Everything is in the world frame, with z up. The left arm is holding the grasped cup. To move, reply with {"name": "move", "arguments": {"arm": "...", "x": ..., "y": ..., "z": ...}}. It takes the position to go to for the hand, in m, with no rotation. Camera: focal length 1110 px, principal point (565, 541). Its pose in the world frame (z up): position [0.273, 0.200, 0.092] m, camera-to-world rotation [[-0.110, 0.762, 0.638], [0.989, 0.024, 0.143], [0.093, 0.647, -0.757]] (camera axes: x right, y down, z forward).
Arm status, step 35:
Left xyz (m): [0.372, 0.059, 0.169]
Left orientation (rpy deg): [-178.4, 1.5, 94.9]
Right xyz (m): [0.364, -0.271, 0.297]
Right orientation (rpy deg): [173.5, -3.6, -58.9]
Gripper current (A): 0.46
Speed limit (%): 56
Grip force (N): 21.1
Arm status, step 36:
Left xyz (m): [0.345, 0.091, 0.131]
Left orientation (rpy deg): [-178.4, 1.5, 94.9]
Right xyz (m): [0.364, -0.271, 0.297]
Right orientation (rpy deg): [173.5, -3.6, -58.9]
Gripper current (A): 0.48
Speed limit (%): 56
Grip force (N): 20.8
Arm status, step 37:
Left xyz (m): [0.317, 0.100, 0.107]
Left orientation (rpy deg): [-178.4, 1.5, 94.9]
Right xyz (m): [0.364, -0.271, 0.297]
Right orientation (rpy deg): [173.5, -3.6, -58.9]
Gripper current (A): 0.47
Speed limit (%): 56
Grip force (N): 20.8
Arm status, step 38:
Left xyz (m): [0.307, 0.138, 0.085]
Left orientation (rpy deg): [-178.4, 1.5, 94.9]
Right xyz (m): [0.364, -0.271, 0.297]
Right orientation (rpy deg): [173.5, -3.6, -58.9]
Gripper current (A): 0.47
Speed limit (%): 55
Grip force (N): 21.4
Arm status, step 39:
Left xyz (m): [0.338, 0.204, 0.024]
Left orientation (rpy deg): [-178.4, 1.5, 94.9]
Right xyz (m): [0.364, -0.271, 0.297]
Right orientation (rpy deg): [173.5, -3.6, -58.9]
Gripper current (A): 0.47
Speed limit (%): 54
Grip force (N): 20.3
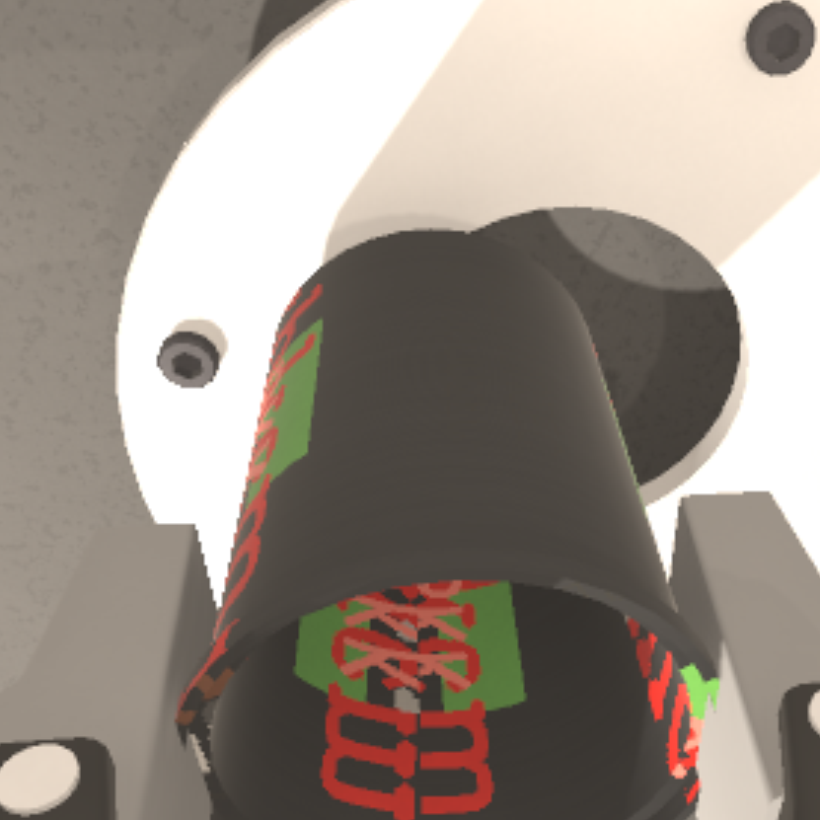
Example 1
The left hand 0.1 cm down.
{"name": "move", "arguments": {"arm": "left", "x": 0.338, "y": 0.204, "z": 0.023}}
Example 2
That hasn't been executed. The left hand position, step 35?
[0.372, 0.059, 0.169]
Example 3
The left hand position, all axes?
[0.338, 0.204, 0.024]
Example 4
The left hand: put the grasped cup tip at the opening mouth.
{"name": "move", "arguments": {"arm": "left", "x": 0.342, "y": 0.219, "z": 0.018}}
